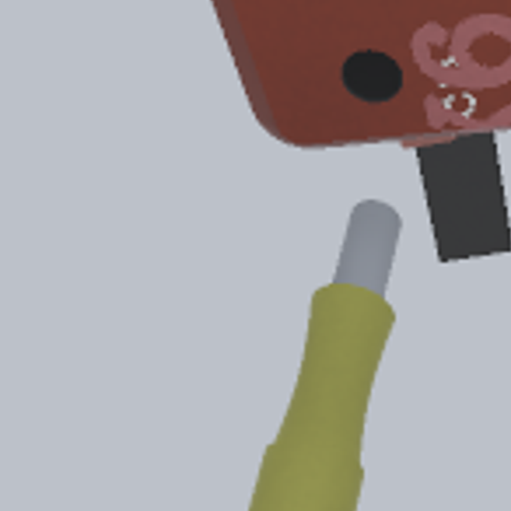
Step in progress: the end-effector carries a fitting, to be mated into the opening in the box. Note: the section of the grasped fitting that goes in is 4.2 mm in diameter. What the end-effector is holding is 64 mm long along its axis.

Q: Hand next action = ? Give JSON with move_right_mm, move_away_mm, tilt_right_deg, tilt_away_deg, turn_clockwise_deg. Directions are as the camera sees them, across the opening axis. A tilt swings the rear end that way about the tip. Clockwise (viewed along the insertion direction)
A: {"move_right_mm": -1.5, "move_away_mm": -9.9, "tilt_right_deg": 7, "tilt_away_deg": -8, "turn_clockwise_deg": 0}
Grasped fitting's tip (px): [376, 217]
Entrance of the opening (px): [372, 76]
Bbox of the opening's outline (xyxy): [343, 51, 401, 101]
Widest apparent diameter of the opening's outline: 59 px
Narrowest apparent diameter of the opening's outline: 48 px
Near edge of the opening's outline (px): [374, 52]
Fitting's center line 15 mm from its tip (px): [338, 369]
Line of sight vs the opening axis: 38°
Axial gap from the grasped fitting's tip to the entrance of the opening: 4.4 mm
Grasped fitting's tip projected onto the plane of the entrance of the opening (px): [380, 179]
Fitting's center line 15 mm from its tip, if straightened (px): [363, 357]
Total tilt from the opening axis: 10°
